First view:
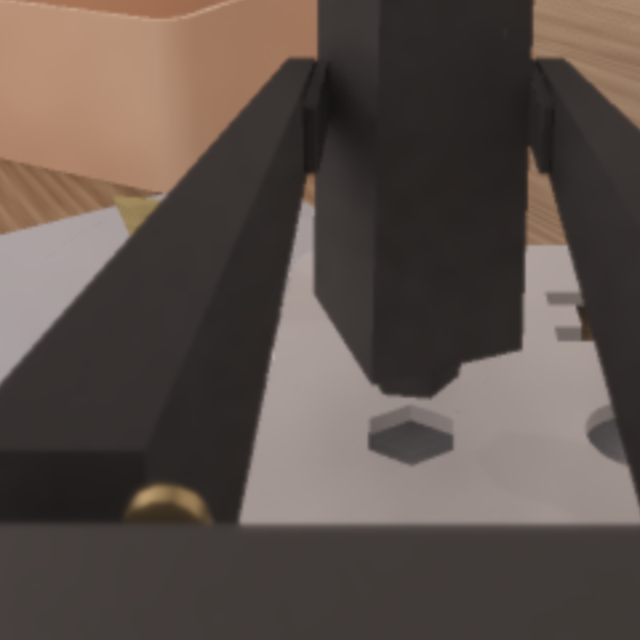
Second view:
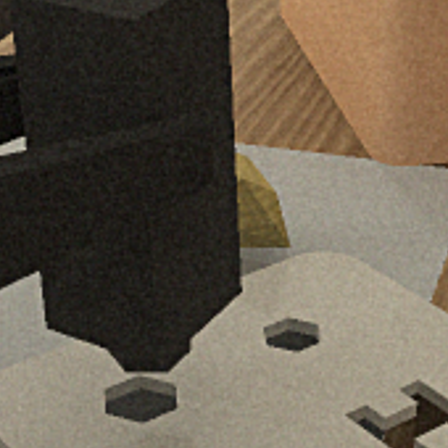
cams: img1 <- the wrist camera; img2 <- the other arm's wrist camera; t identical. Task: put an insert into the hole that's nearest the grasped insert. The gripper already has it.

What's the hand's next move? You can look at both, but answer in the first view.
Roll the insert 23° clockwise, as seen from its top. Shift the insert 3.0 mm toward the viewer. Then slide it straight in.
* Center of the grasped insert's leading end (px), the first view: (411, 372)
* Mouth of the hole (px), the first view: (411, 433)
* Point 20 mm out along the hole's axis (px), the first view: (411, 341)
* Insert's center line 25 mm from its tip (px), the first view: (414, 256)
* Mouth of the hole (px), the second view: (141, 398)
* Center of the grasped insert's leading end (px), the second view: (149, 352)
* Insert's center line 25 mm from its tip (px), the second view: (141, 256)
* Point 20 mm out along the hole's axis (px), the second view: (135, 324)
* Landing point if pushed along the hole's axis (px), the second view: (152, 394)
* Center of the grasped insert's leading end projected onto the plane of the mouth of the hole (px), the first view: (411, 424)
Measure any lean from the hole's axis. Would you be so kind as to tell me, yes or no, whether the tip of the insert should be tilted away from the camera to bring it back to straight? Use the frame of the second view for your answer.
No
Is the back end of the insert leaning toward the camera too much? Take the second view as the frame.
Yes
